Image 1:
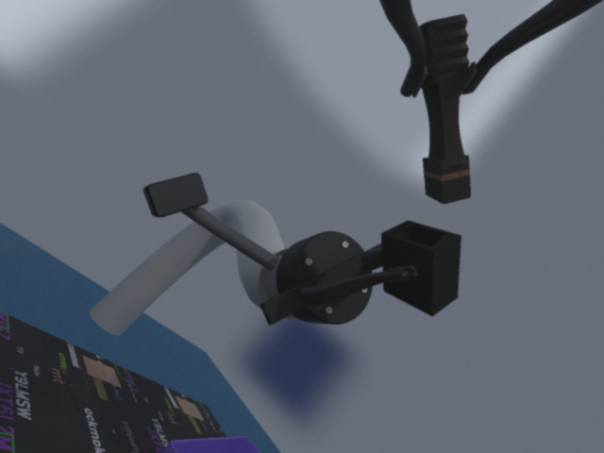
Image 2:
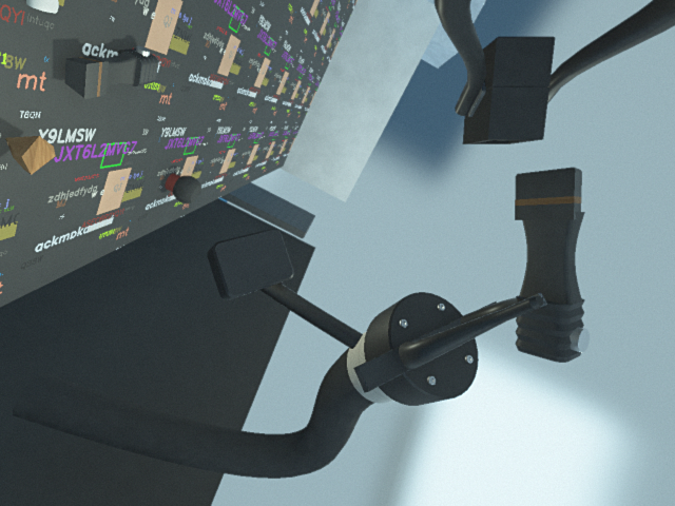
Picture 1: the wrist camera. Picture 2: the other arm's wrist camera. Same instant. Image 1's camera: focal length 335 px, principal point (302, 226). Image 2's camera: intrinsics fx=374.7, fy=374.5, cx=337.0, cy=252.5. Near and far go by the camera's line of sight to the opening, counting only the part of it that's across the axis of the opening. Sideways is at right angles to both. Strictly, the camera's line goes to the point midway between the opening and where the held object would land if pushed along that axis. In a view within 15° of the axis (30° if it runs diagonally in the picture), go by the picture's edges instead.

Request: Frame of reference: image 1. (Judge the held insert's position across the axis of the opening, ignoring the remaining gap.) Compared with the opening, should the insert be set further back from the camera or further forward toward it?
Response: Further forward
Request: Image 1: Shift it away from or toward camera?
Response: Toward
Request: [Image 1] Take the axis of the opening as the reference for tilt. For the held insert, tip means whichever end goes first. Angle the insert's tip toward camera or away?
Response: away
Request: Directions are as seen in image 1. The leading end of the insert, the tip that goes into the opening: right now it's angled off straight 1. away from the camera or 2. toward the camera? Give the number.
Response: 2
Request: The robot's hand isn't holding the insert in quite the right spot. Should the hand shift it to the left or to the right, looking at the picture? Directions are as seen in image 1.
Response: It should shift it to the left.
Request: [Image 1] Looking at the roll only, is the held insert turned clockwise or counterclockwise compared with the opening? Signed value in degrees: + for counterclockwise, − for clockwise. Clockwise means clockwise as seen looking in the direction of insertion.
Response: -35
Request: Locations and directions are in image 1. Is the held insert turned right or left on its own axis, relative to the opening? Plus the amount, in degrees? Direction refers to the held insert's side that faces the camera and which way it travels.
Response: left, 35 degrees
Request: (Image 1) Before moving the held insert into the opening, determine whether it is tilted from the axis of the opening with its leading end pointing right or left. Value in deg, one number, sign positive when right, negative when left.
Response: +5
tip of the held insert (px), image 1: (448, 197)
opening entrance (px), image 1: (419, 234)
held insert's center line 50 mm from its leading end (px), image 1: (441, 95)
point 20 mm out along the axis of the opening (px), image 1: (419, 195)
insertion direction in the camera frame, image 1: [0.13, 0.91, 0.39]
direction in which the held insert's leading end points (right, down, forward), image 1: [0.18, 0.95, 0.27]
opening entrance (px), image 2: (499, 142)
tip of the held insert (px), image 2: (552, 171)
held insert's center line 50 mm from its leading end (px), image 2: (549, 285)
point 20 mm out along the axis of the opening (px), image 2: (494, 189)
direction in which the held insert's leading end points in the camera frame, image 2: [-0.03, -1.00, -0.09]
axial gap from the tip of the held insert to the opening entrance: 12.1 mm
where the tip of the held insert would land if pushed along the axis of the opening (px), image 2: (556, 142)
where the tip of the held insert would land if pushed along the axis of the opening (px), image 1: (447, 218)
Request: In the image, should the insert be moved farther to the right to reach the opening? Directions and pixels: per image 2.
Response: No
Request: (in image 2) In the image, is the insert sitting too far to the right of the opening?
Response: Yes
